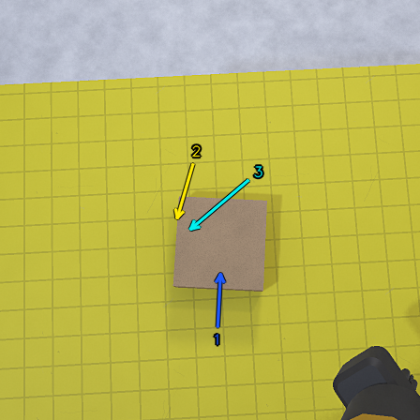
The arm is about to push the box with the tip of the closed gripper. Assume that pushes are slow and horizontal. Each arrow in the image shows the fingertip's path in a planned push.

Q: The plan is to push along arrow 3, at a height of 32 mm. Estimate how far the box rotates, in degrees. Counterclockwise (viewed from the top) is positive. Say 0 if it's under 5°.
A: 32
